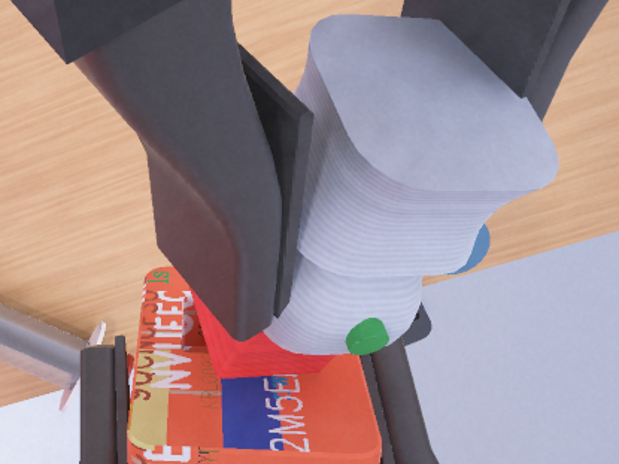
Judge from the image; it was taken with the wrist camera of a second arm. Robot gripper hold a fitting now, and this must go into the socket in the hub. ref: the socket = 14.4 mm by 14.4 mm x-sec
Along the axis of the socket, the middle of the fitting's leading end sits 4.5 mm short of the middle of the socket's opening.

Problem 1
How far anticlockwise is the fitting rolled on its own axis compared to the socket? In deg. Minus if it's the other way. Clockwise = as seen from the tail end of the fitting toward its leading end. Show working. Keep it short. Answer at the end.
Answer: Across its leading end, its midline runs from (236, 281) to (267, 375)
Matched to the socket, that would run from (254, 283) to (248, 373)
So it's rolled about 21° anticlockwise
=> 21
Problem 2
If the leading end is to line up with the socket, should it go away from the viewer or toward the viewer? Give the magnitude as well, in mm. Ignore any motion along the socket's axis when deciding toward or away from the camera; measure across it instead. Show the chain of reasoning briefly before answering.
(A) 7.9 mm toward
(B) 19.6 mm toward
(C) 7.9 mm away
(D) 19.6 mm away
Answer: Leading end at (251, 327), socket at (237, 323)
Gap along the axis ≈ 4.5 mm
Pushed straight in, it lands at (250, 357)
Its miss has a component of 33.2 px toward the viewer
Scale that way ≈ 4.18 px/mm
Offset = 33.2 / 4.18 = 7.9 mm
=> C
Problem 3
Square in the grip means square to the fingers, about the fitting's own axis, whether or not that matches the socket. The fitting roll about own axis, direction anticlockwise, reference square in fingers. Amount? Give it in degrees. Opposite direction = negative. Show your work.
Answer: Across its leading end, its midline runs from (236, 281) to (267, 375)
Square in the fingers, that would run from (219, 285) to (285, 371)
So it's rolled about 22° clockwise
=> -22
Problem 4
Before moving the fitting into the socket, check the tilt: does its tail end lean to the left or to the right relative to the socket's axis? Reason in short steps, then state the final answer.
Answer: Leading end at (251, 327)
30 mm back along its center line: (375, 169)
If it were straight, that would be at (263, 87)
The difference has a component of 110.4 px to the right
At about 10.28 px/mm, that's 110.4 / 10.28 = 10.7 mm
Its tail end leans asin(10.7 / 30) = 21° that way, so its leading end points to the left
=> Right
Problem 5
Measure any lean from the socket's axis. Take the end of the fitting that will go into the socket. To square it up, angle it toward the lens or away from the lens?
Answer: Toward the lens
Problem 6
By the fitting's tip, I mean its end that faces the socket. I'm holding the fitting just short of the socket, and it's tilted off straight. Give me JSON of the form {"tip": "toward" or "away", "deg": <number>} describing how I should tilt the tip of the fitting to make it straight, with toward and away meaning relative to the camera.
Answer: {"tip": "toward", "deg": 24}
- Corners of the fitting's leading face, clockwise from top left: (188, 283), (283, 280), (317, 372), (216, 378)
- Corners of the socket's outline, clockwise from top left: (183, 295), (288, 297), (298, 355), (181, 352)
